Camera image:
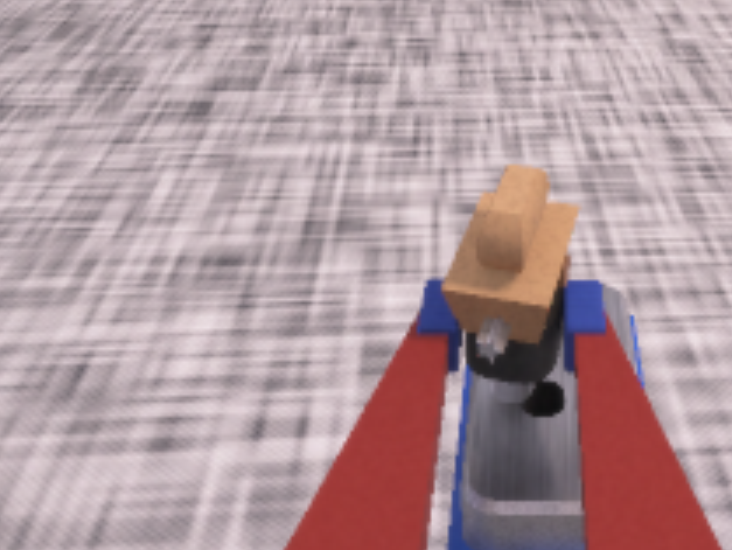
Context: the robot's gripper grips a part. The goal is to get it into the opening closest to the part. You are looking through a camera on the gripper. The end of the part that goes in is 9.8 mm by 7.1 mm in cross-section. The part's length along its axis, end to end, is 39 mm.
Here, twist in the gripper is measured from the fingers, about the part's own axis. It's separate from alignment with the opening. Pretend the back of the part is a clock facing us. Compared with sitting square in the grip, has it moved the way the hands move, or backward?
It has moved the way the hands move, 13°.

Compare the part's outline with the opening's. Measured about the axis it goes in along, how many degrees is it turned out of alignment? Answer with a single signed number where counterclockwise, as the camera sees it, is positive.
-13 degrees

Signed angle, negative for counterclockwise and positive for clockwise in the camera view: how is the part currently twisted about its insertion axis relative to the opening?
13°

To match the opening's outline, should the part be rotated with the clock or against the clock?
against

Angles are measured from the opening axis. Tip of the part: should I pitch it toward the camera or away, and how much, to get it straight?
Toward, 10°

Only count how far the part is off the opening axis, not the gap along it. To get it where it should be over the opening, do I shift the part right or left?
right
